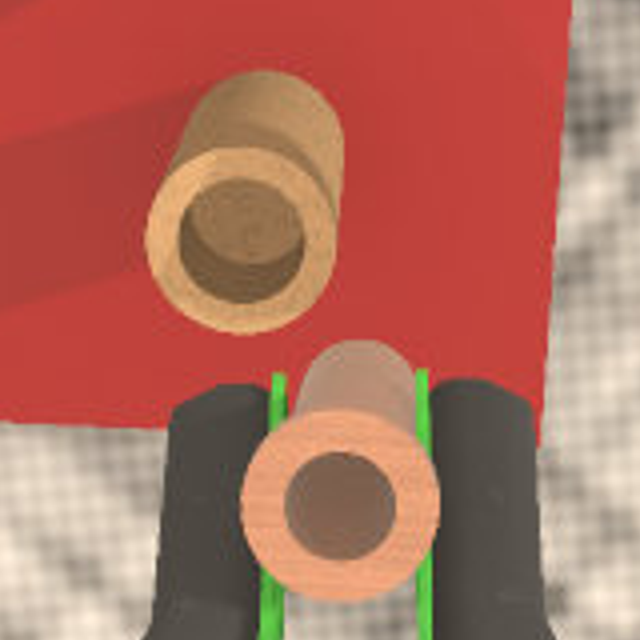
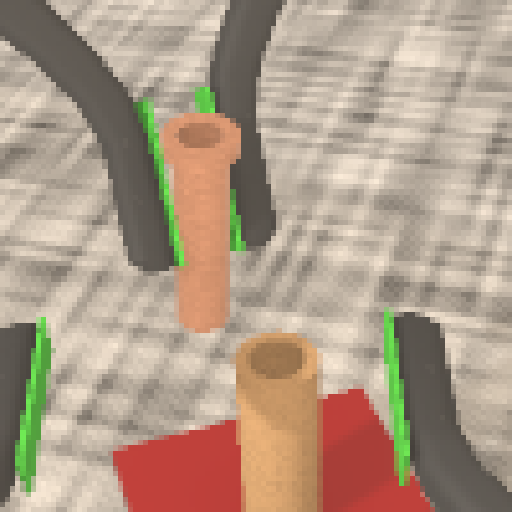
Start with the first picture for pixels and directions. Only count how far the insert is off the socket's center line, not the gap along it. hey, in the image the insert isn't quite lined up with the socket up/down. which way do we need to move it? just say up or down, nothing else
up
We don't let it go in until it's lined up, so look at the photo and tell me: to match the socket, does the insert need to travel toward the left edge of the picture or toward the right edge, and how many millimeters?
Toward the left edge, 7.8 mm
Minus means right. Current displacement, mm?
-7.8 mm
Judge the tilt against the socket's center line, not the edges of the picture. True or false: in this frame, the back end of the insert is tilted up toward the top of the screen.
True
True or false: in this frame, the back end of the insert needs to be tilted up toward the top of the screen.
False
